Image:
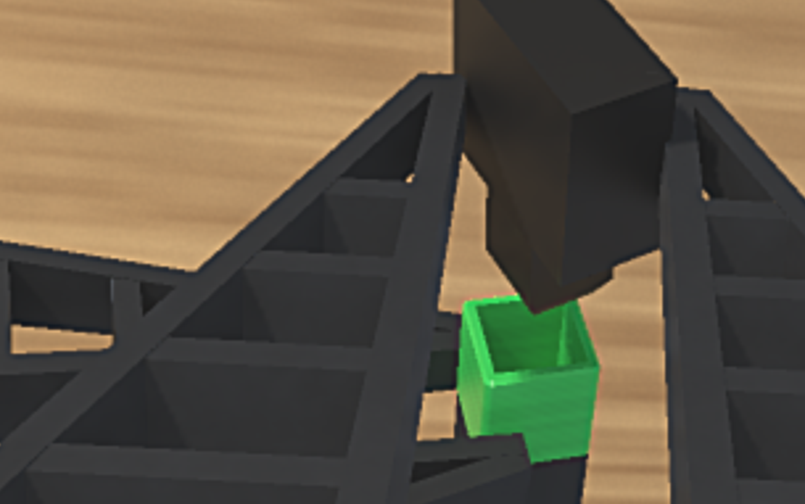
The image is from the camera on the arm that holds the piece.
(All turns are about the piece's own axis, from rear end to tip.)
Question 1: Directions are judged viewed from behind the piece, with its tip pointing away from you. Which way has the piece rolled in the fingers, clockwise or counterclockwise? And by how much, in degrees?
31.1 deg counterclockwise
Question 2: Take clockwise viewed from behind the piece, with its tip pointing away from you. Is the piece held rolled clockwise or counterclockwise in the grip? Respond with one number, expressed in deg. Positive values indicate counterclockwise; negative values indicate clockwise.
+31.1
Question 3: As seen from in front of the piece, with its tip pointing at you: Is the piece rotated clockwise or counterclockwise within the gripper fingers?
Clockwise
